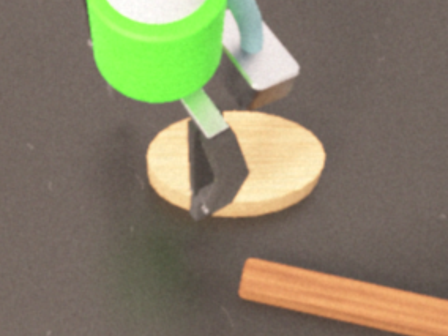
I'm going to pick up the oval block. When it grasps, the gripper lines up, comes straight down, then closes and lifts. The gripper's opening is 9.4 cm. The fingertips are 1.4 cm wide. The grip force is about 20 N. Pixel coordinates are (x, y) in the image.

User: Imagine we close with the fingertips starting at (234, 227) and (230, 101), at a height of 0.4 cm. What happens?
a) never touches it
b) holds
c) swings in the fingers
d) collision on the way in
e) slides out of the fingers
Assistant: b
